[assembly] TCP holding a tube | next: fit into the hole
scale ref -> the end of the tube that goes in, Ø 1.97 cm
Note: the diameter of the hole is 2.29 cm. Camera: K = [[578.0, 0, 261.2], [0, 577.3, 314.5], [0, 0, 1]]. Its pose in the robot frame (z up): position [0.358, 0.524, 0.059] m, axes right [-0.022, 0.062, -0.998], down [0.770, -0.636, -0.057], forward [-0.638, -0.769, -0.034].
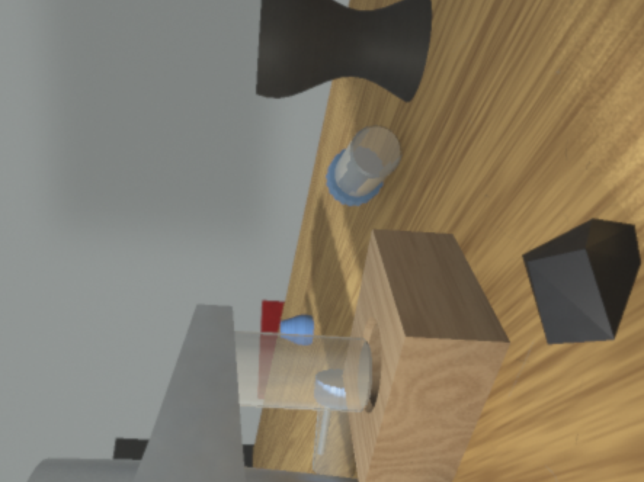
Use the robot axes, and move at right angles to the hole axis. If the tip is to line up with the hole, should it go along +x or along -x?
-x

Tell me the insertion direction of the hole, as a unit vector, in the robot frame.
[0.00, 0.00, -1.00]

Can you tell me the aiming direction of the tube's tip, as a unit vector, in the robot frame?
[0.00, 0.00, -1.00]

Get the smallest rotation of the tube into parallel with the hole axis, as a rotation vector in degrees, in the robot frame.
[0, 0, 0]

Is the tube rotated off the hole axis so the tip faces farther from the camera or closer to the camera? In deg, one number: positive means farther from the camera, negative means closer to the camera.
0

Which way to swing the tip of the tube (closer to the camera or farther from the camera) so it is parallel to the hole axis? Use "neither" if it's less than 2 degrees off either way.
neither

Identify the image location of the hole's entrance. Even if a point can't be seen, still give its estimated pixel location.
(369, 364)

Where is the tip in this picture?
(364, 374)

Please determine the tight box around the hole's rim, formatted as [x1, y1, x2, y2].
[360, 322, 380, 406]

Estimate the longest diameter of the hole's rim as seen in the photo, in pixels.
84 px

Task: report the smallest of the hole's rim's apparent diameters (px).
19 px

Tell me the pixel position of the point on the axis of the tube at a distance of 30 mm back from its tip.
(252, 368)

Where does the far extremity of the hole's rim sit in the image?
(361, 364)

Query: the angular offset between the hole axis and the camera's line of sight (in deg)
77 degrees

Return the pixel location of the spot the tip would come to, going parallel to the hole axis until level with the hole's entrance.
(372, 375)

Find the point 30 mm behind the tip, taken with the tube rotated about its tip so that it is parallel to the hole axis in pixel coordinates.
(252, 368)

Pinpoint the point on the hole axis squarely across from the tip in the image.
(362, 364)
